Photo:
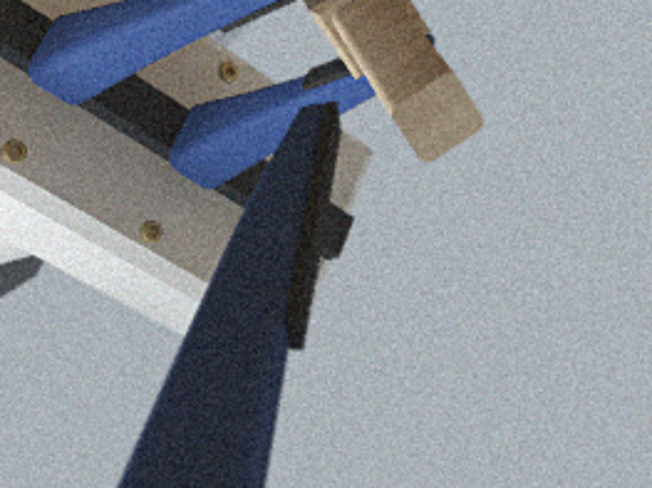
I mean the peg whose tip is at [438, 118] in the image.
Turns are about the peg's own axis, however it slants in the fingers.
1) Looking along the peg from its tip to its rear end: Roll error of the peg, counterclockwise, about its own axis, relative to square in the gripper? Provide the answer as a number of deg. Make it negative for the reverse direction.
-18.1
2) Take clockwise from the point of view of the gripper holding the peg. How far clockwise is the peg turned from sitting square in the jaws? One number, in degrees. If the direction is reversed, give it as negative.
-18.1
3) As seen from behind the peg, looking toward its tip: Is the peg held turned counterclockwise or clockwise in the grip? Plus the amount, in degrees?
Counterclockwise, 18.1°
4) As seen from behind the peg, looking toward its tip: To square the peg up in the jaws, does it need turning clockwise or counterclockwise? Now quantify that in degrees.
Clockwise, 18.1°
